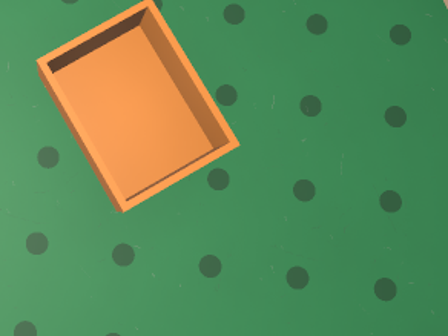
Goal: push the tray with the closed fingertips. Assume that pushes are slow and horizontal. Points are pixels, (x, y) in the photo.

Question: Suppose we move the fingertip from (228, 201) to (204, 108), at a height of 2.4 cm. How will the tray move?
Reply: It slides, and turns counterclockwise by about 25° (seen from above).
